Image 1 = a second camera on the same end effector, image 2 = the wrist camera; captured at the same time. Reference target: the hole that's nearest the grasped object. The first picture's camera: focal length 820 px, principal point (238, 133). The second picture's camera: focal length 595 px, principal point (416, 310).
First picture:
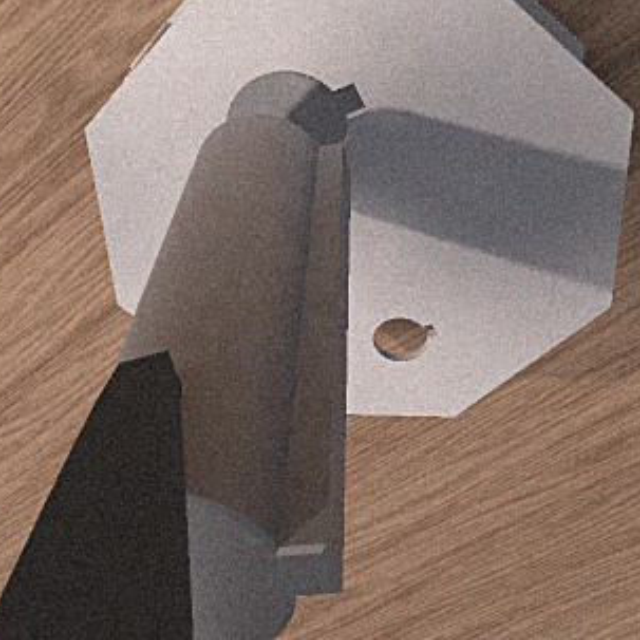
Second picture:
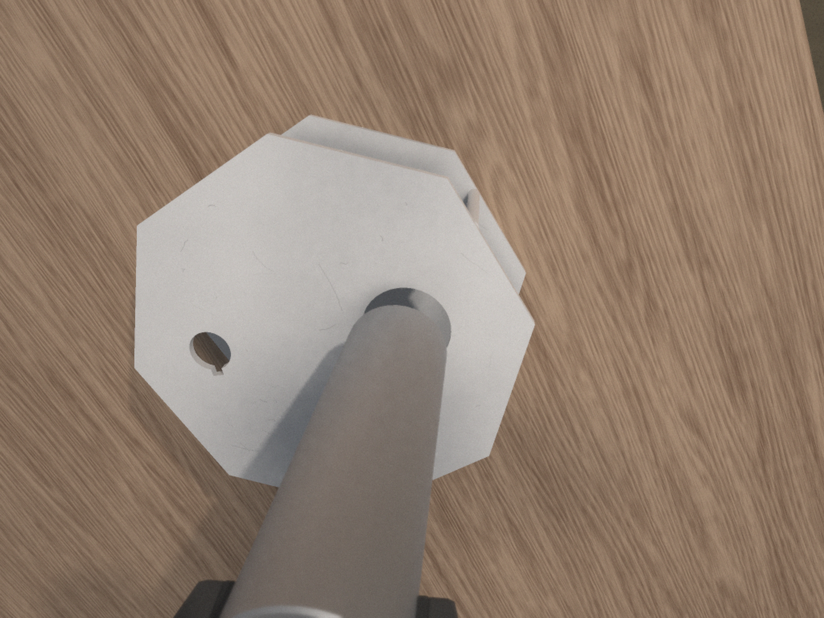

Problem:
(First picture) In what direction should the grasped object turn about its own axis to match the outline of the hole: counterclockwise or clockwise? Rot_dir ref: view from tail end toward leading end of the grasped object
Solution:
Counterclockwise

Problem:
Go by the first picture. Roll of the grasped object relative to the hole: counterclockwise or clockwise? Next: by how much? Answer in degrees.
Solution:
12° clockwise

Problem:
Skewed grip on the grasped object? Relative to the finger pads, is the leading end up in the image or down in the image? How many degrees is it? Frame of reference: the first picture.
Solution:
2° up

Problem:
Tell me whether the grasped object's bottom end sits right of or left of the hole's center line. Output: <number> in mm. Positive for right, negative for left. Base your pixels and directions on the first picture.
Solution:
-4

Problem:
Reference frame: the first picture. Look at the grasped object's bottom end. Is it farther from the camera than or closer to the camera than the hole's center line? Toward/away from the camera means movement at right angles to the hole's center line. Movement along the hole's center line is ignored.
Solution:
Farther

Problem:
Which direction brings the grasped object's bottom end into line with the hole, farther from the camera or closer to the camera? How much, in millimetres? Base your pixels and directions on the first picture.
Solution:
2 mm closer
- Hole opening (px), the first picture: (286, 127)
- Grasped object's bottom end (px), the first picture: (261, 173)
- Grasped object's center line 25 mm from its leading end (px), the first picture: (249, 222)
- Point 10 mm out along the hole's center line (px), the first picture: (283, 142)
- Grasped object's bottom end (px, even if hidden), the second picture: (397, 350)
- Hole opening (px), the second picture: (405, 329)
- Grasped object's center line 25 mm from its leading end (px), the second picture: (386, 388)
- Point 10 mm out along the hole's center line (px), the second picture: (402, 341)
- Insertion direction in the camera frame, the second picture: [0.10, -0.41, 0.90]
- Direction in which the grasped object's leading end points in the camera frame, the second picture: [0.10, -0.41, 0.90]
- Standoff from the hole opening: 26 mm
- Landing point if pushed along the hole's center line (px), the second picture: (405, 318)
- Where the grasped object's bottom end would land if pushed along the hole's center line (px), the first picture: (270, 131)
